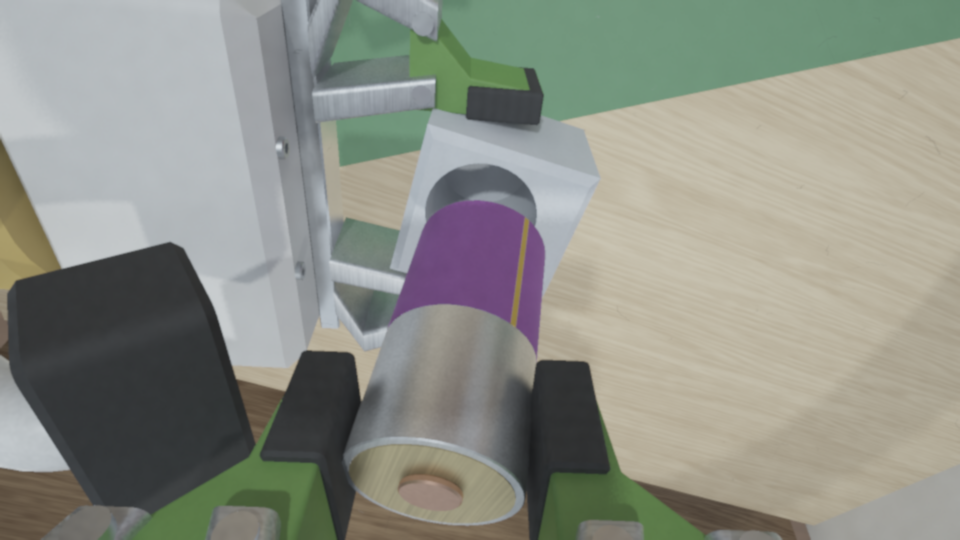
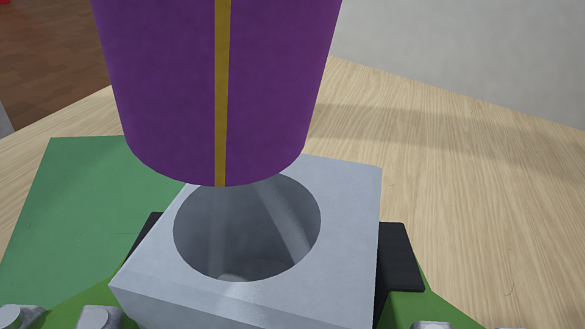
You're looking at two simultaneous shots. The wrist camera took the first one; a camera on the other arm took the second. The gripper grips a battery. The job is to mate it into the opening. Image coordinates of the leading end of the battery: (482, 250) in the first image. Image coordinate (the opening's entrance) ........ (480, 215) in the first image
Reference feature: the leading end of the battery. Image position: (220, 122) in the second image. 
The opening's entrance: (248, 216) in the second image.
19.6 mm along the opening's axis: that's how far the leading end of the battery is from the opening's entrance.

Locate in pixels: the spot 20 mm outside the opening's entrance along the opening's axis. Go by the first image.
(477, 262)
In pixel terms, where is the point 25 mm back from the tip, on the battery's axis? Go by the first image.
(461, 346)
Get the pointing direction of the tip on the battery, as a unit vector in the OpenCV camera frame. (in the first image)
[0.14, -0.68, 0.71]
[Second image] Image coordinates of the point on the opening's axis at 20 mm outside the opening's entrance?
(238, 123)
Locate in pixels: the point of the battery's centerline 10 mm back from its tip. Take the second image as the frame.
(221, 60)
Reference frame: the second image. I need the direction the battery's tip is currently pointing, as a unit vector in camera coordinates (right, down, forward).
[-0.17, 0.70, 0.69]
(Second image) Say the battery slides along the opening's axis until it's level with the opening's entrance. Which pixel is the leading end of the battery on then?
(233, 212)
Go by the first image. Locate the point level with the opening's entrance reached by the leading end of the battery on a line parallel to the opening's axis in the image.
(485, 205)
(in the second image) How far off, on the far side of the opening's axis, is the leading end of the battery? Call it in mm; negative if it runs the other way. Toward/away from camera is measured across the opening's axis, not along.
1.5
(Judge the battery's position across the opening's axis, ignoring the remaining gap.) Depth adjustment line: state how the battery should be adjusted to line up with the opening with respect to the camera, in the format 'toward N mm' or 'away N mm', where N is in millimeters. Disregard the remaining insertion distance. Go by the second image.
toward 1.5 mm
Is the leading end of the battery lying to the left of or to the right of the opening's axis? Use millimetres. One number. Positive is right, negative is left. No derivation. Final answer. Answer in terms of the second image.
-2.6
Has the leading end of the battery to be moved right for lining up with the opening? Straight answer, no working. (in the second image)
yes
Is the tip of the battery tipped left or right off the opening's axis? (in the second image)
left
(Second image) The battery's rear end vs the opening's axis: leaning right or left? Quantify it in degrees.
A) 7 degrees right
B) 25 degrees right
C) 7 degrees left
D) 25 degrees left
A
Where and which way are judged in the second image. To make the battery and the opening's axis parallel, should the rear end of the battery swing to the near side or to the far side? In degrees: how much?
8 degrees to the far side
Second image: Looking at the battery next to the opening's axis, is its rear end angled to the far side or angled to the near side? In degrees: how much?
8 degrees to the near side
